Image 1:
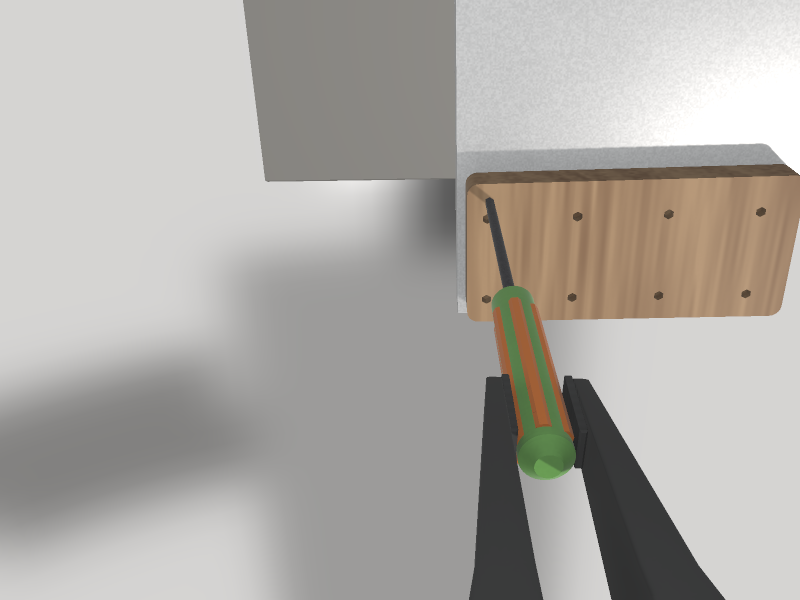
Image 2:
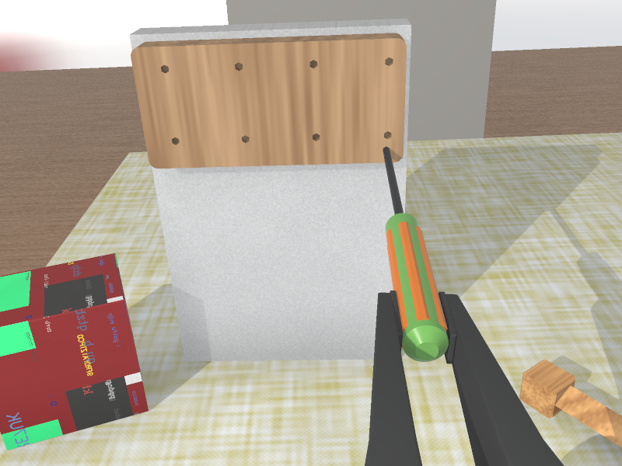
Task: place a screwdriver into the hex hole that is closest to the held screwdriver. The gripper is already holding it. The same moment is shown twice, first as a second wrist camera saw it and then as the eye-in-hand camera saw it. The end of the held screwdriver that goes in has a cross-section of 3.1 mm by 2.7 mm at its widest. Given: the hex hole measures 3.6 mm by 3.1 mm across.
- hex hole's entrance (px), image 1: (487, 218)
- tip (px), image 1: (489, 201)
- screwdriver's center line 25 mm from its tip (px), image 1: (495, 230)
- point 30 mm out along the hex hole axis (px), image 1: (494, 255)
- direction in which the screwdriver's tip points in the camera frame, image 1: [0.02, -0.46, 0.89]
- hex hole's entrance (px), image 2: (387, 135)
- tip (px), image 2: (386, 149)
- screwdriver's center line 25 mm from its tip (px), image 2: (390, 171)
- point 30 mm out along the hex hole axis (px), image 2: (394, 160)
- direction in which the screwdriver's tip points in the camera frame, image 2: [0.04, -0.46, 0.89]
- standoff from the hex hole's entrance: 0.2 mm
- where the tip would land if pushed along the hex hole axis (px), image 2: (386, 149)
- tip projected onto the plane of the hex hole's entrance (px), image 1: (489, 201)
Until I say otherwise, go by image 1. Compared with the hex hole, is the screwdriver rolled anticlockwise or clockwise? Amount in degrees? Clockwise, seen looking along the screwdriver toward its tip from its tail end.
Can't tell exactly from this view: somewhere between 10° clockwise and 18° anticlockwise. I'd look again from closer, or from another side.
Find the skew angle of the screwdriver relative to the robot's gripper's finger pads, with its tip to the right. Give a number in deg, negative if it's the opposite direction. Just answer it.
-1
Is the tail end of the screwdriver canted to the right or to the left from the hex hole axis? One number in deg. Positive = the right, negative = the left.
0
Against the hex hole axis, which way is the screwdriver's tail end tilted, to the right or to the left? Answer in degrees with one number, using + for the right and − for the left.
0
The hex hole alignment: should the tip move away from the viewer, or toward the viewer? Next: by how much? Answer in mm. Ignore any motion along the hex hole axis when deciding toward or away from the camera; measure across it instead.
6.2 mm away
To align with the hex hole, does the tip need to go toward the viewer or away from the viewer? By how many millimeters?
6.2 mm away
